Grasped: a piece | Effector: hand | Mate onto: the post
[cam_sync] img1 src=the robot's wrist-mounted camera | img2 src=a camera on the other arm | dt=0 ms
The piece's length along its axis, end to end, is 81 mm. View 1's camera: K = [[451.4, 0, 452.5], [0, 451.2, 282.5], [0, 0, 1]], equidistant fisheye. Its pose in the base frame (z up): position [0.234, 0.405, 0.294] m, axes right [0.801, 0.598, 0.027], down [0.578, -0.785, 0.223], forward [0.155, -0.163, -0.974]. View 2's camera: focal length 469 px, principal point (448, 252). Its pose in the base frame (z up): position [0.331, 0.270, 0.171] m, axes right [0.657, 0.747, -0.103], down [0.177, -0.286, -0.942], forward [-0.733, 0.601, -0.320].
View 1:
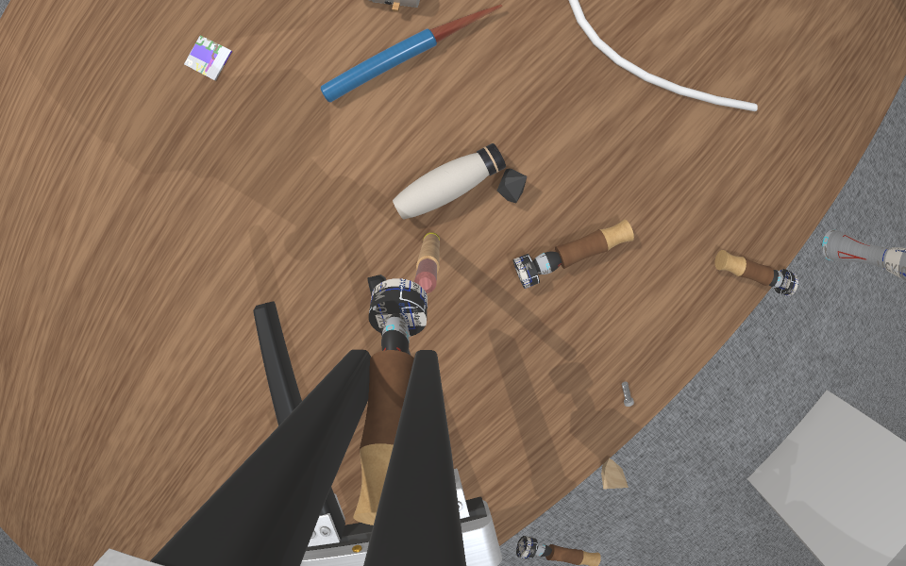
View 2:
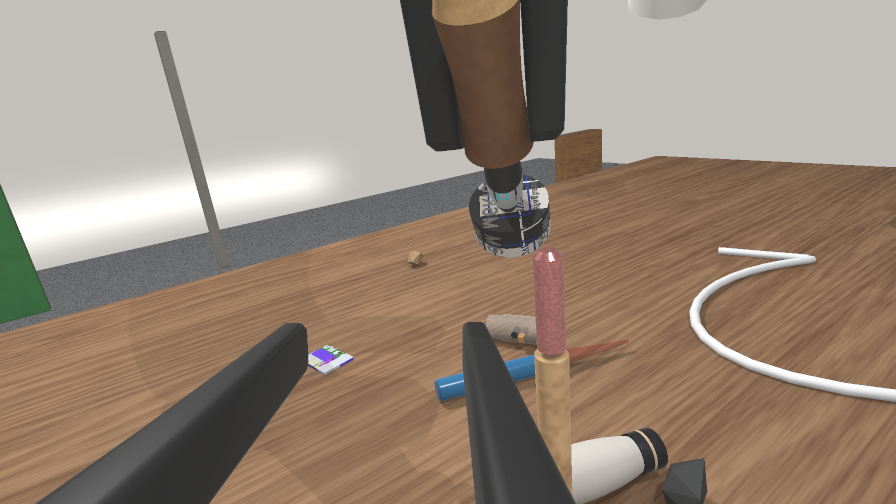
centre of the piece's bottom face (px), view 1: (399, 297)
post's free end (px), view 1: (425, 283)
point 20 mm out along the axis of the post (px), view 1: (423, 297)
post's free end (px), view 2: (547, 249)
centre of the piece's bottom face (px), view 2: (512, 228)
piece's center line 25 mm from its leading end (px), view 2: (500, 158)
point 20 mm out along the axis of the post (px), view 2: (545, 179)
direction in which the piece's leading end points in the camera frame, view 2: [0.21, 0.61, 0.76]
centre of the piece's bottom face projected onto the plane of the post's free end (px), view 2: (514, 254)
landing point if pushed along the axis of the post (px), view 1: (401, 292)

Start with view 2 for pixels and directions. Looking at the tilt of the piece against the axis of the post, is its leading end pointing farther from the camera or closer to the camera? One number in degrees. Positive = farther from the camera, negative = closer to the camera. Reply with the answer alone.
+33

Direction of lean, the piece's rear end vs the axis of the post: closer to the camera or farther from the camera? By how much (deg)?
33 degrees closer

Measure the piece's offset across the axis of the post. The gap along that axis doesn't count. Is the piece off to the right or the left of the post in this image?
The left

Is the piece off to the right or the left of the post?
It's off to the left.

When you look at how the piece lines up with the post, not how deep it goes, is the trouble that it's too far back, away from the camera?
No

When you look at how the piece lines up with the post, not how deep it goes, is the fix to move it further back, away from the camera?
Yes

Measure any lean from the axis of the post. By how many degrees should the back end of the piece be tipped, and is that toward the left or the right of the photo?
3°, toward the right.

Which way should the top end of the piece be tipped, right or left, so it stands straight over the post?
It should be tipped right.
